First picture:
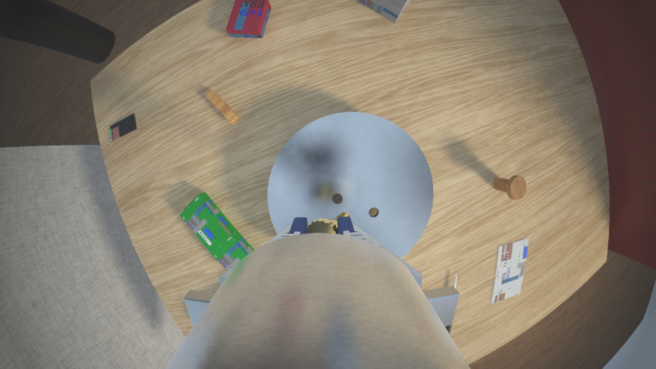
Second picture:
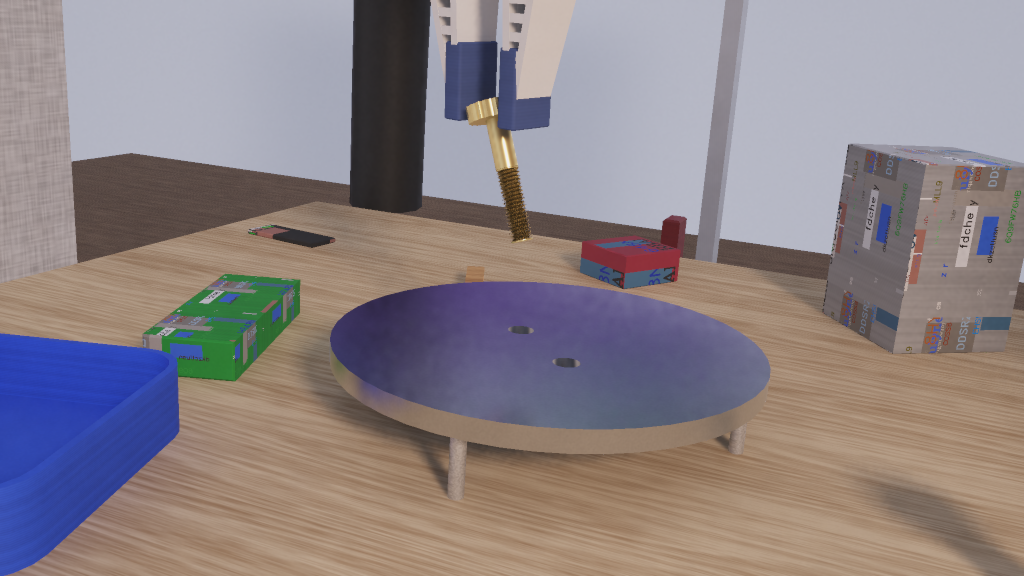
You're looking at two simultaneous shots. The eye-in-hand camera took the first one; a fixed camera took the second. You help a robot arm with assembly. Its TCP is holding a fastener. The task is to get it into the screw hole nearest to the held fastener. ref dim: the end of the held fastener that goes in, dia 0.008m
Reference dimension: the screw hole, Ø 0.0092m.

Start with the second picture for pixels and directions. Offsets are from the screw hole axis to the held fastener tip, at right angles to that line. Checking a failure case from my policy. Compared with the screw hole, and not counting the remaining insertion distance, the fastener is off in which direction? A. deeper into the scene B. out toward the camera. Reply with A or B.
B
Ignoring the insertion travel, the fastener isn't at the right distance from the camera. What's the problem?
It's too close to the camera.
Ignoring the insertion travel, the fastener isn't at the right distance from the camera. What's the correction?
Move it farther from the camera.
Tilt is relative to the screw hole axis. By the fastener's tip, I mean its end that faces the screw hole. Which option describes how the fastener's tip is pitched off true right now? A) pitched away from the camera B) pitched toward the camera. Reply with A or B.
B
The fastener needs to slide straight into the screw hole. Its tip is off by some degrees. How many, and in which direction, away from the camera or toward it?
14 degrees, toward the camera.
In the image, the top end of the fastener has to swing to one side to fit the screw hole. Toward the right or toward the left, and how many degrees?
Toward the right, 16°
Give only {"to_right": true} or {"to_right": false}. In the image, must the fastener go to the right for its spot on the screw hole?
{"to_right": true}
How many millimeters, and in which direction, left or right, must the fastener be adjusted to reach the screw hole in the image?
1.6 mm, right
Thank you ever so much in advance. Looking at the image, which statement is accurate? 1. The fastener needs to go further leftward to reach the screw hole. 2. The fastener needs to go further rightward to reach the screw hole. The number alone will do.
2
